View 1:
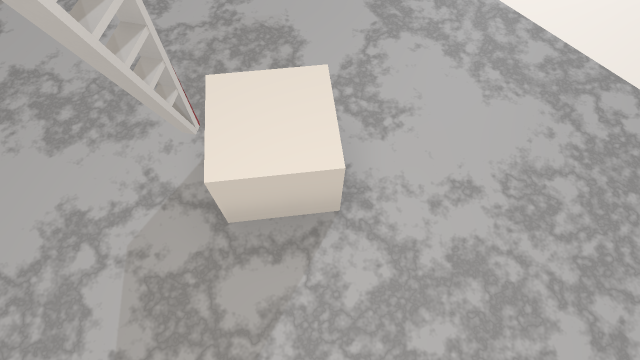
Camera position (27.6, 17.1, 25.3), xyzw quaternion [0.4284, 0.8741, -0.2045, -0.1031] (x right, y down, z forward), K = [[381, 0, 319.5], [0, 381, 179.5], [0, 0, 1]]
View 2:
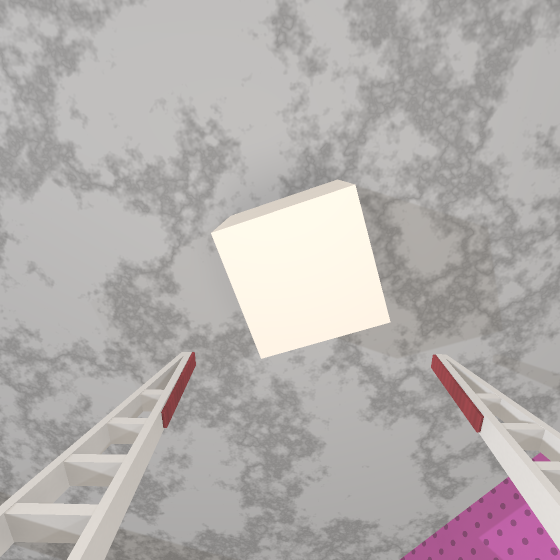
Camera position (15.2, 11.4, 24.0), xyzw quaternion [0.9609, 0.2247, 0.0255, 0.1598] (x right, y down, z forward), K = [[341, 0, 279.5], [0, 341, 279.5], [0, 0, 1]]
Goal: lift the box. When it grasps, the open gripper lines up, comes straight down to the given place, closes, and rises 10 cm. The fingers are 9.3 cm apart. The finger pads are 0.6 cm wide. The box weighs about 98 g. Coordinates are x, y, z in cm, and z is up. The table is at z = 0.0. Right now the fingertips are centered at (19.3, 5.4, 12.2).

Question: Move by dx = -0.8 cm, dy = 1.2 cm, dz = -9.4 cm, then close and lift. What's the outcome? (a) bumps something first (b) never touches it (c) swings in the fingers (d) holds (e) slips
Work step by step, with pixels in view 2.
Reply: Open fingertips: (229, 261) and (373, 261)
Their height above the table: 2.8 cm
Way in: clear.
The fingers overlap it by 3.7 cm from their tips.
Width at the pads: 8.2 cm
Once gripped, the pads press on it about 20° from head-on.
Weight: about 98 g
Center of mass: (301, 263), 0.3 cm horizontally from the middle of where it's gripped
The pads can hold that.
Answer: d
